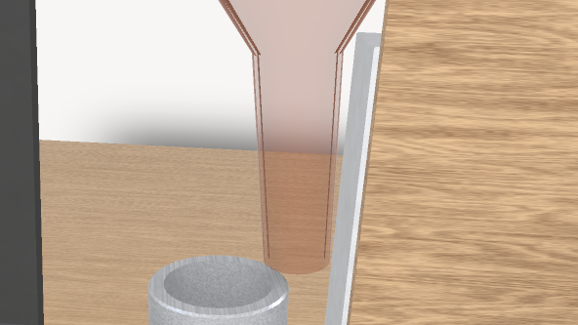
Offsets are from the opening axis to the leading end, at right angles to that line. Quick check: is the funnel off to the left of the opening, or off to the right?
It's off to the right.

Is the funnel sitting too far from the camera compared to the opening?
Yes

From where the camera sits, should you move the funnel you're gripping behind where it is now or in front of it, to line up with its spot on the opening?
In front

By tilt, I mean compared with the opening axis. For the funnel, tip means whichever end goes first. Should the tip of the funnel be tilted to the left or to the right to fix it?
The tip should be tilted to the left.

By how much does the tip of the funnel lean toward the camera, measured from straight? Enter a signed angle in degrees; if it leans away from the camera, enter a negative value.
-2°

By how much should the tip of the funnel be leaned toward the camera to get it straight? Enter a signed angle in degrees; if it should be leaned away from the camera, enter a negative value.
2°
